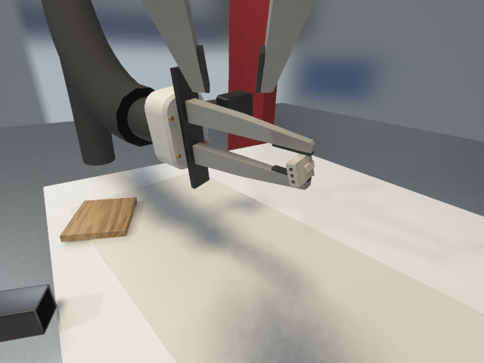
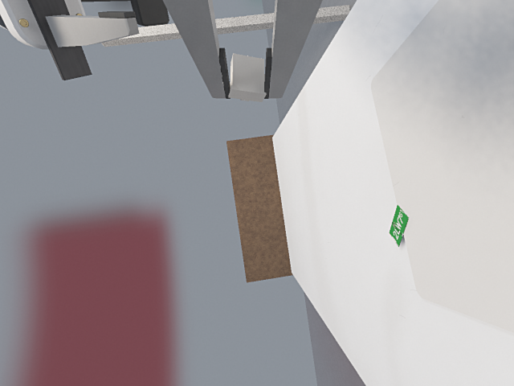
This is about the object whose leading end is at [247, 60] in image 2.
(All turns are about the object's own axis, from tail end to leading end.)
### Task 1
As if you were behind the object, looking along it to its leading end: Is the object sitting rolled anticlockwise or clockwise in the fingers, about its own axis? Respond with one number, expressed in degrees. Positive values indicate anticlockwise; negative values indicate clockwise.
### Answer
-14
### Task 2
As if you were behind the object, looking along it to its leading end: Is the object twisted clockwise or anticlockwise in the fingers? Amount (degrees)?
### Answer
Clockwise, 14 deg
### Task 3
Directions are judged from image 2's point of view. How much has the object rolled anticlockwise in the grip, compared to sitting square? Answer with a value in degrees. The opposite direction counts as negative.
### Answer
-14
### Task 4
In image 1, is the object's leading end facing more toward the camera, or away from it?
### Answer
Toward
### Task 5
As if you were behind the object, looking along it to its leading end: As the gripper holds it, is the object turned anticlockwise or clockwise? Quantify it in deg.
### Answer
Clockwise, 14 deg
